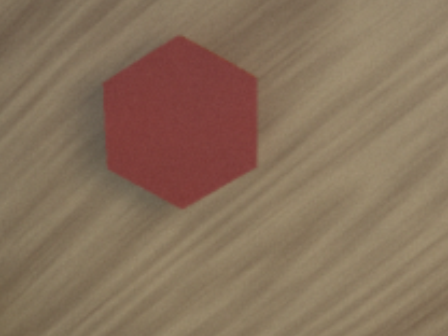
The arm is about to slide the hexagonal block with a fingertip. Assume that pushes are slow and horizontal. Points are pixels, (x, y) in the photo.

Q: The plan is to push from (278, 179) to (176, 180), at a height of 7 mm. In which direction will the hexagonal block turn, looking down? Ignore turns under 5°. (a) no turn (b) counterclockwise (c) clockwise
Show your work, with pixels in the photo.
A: In the photo, it goes mostly left.
The center of mass is at (181, 122).
The push's line passes below the center of mass.
Pushing left, below the center of mass, turns it clockwise.
Answer: c
